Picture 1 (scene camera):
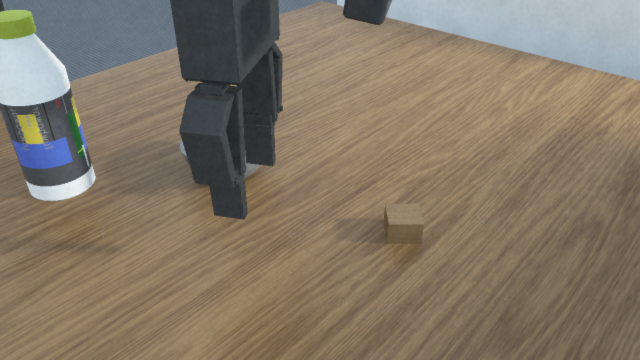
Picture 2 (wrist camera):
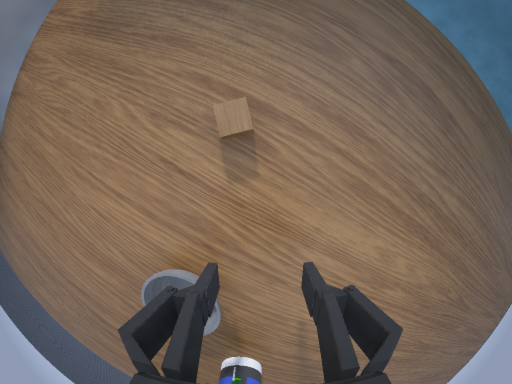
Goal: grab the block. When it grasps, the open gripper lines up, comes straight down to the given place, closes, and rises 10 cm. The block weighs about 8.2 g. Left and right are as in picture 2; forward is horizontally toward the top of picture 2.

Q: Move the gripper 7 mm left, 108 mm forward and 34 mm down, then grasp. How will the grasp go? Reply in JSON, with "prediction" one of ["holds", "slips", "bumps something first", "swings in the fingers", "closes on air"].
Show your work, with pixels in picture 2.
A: Open fingertips: (213, 134) and (290, 133)
Their height above the table: 7 mm
Way in: clear.
The fingers overlap it by 12 mm from their tips.
Width at the pads: 28 mm
Once gripped, the pads press on it about 5° from head-on.
Weight: about 8.2 g
Center of mass: (234, 119), 9 mm horizontally from the middle of where it's gripped
The pads can hold that.
Answer: {"prediction": "holds"}
